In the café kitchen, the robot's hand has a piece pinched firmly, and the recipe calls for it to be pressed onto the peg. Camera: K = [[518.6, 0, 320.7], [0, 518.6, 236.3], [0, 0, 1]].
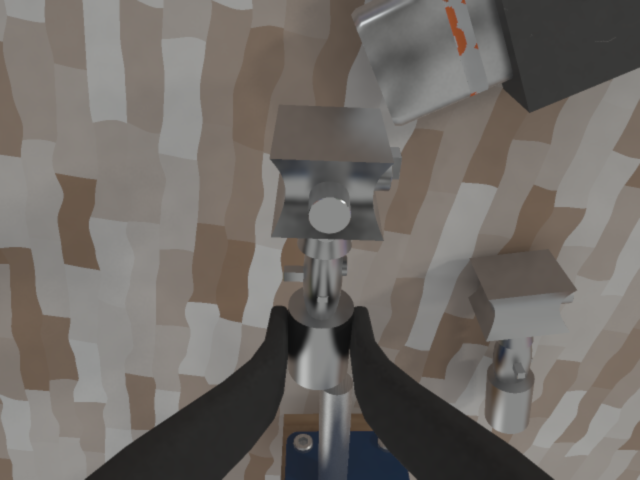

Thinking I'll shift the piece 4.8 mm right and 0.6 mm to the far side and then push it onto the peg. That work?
No. Swing the piece's tail end 2.9 degrees to the far side, pivoting on its leading end. Then make that move, and guide it straight on.
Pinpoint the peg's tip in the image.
(336, 382)
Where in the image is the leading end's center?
(317, 366)
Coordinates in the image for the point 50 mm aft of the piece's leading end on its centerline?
(327, 192)
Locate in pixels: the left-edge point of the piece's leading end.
(288, 365)
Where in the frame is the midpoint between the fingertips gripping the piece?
(319, 329)
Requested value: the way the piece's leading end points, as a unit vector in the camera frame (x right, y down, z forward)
[-0.04, 0.82, 0.57]
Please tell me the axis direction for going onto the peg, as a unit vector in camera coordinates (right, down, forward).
[-0.01, 0.85, 0.53]
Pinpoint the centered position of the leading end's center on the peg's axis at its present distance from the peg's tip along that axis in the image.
(337, 365)
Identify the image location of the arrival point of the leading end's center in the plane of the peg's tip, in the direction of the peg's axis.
(317, 383)
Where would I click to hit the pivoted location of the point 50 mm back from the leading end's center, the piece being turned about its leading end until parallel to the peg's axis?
(320, 185)
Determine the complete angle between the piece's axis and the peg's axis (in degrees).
3.4 degrees
